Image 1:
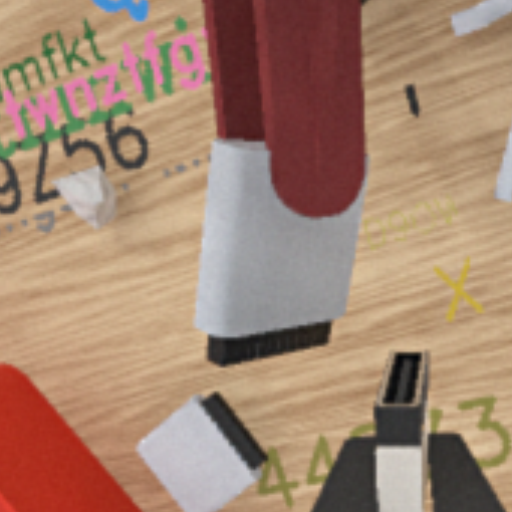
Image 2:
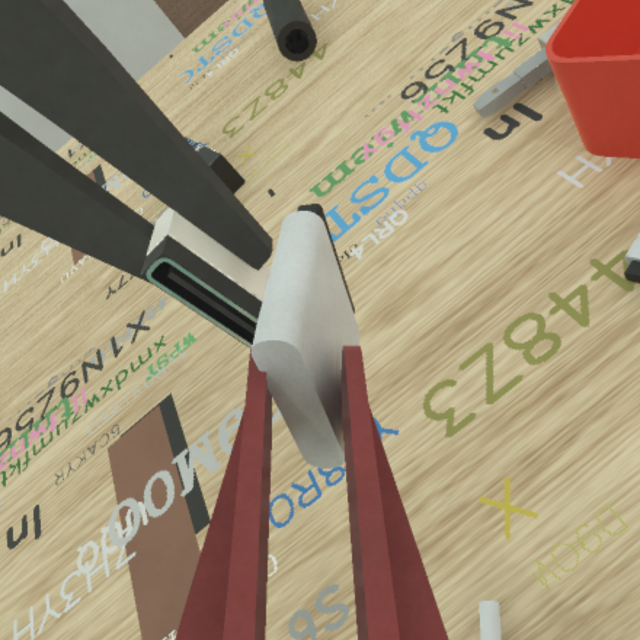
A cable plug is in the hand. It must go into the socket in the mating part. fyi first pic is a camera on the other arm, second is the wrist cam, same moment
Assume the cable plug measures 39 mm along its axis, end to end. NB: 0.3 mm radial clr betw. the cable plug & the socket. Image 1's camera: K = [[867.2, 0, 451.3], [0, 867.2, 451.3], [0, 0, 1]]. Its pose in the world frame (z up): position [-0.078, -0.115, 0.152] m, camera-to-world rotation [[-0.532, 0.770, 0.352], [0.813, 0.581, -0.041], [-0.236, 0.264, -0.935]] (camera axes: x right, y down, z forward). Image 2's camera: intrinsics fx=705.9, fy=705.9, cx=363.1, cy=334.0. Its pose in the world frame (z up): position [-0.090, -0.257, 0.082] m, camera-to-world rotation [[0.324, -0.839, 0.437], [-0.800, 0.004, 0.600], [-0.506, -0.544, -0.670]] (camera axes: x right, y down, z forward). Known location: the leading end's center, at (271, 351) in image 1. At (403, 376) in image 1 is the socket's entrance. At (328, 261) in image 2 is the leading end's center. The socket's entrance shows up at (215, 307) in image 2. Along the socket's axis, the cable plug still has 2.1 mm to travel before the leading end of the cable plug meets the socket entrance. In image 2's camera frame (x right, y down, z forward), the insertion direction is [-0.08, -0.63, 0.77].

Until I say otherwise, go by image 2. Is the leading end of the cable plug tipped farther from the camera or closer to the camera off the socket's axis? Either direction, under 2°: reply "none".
closer
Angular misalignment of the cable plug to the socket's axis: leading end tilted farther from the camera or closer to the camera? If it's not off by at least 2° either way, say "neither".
closer
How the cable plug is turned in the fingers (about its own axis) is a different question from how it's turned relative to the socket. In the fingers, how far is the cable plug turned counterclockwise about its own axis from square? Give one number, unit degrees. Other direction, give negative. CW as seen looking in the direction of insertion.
15
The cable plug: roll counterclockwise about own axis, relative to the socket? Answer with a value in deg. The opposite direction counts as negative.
-32
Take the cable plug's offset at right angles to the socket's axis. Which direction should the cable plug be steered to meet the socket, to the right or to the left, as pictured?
It should be steered to the left.
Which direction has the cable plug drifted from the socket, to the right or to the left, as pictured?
It has drifted to the right.
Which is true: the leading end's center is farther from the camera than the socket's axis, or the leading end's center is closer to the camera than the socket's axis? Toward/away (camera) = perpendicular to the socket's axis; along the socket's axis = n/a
closer
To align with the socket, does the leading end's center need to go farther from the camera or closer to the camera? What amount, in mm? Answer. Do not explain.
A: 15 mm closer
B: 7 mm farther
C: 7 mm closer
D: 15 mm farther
D
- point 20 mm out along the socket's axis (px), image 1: (400, 269)
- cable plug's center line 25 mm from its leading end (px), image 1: (288, 224)
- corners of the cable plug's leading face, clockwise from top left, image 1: (202, 359), (313, 337), (331, 344), (222, 368)
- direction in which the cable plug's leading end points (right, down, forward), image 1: [-0.21, 0.89, 0.40]
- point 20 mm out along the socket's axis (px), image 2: (206, 368)
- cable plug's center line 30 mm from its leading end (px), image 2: (308, 372)
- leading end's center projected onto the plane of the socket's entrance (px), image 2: (327, 256)
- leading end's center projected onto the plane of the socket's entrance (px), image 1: (272, 361)
